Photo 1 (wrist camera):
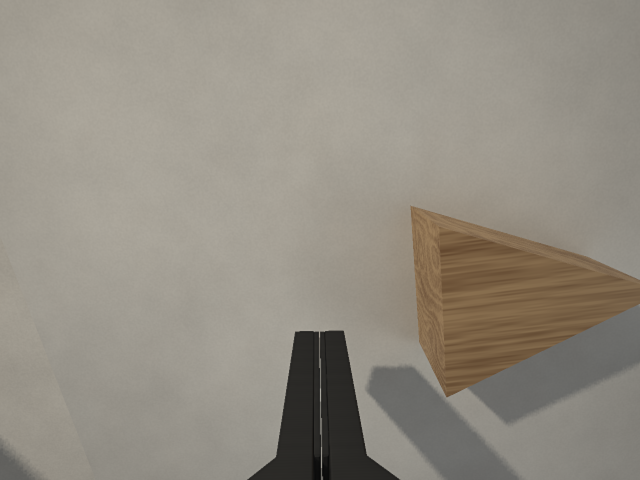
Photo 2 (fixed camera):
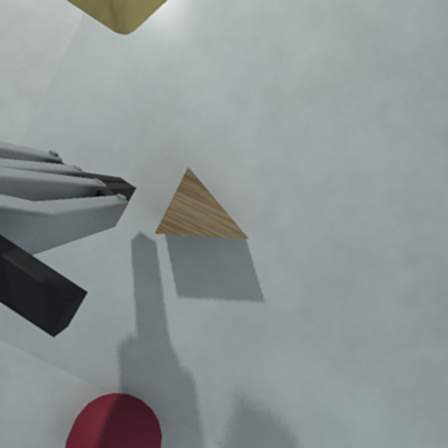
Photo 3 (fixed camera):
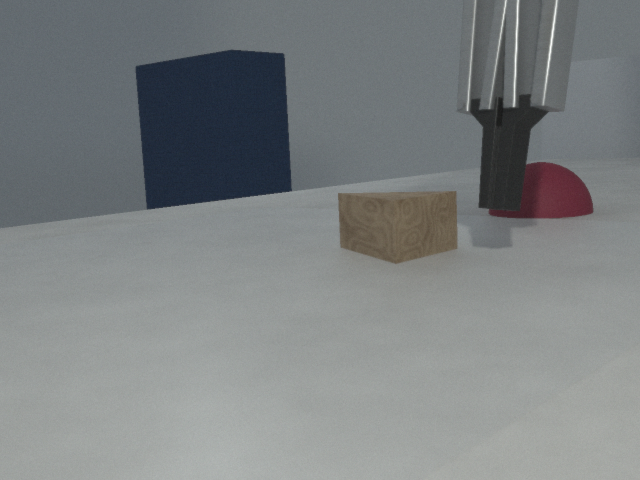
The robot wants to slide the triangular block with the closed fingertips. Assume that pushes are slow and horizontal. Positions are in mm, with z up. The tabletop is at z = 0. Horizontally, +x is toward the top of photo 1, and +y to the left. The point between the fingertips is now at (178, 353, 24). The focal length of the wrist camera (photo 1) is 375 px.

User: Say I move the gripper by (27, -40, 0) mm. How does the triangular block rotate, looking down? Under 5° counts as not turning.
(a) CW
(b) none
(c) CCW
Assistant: a

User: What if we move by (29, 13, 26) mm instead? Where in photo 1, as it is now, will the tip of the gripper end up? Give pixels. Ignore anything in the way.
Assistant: (259, 294)

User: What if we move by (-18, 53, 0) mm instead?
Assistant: (153, 399)

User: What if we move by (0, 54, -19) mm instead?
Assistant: (167, 320)
